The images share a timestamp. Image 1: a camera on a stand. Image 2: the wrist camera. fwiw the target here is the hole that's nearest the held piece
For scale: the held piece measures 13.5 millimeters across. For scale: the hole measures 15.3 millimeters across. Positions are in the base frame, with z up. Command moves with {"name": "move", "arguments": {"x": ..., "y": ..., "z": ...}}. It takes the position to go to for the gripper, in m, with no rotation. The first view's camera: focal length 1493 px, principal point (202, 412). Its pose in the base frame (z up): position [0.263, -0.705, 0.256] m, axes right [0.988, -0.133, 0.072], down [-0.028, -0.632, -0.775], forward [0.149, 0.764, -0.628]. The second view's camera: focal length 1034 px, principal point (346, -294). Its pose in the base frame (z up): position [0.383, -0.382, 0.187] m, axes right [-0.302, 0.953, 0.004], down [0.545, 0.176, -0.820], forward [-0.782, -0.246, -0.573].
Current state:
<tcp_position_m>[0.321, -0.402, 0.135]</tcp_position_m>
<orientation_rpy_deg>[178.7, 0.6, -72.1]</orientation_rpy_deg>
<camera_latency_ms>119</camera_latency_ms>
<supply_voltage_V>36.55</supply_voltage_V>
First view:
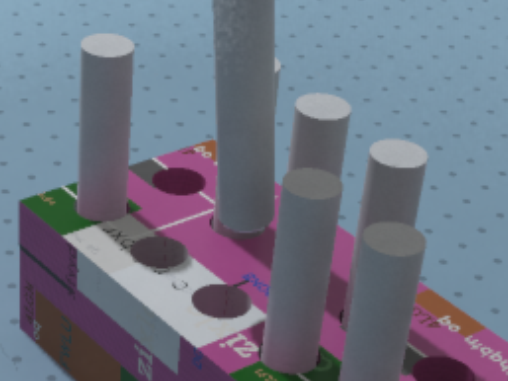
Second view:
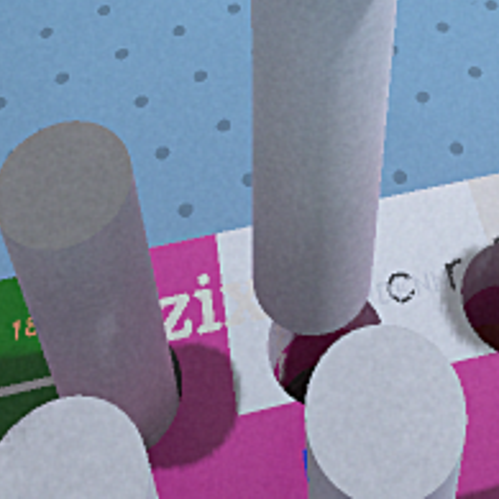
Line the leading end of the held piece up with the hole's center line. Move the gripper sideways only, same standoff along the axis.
{"name": "move", "arguments": {"x": 0.317, "y": -0.402, "z": 0.135}}
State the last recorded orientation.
[178.7, 0.6, -72.1]
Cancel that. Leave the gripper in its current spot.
{"name": "move", "arguments": {"x": 0.321, "y": -0.402, "z": 0.135}}
